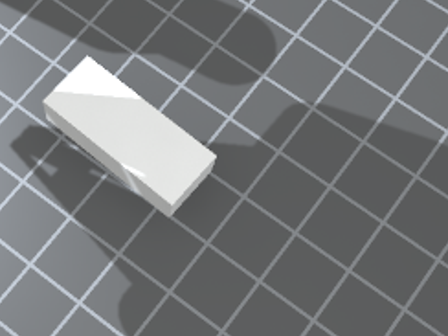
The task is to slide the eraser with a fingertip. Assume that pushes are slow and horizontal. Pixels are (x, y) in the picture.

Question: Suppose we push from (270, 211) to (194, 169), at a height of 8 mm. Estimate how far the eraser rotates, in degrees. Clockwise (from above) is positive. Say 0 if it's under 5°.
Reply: 0
